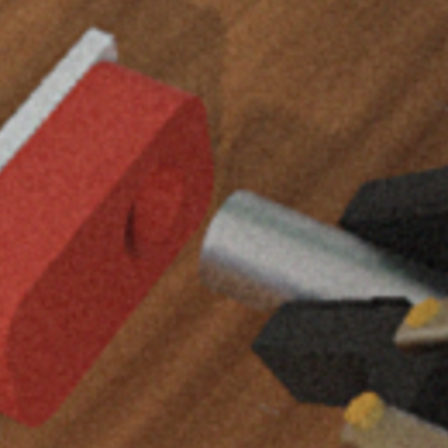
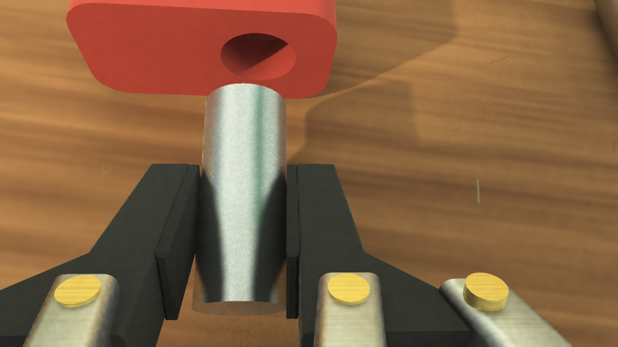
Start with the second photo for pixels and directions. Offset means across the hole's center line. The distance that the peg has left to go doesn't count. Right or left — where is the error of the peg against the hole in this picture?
Left
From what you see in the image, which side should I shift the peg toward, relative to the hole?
The right
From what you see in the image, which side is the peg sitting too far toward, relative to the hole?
The left
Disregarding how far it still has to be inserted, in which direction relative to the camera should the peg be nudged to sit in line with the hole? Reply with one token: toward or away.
away
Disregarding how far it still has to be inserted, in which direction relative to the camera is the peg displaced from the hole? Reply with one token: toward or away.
toward
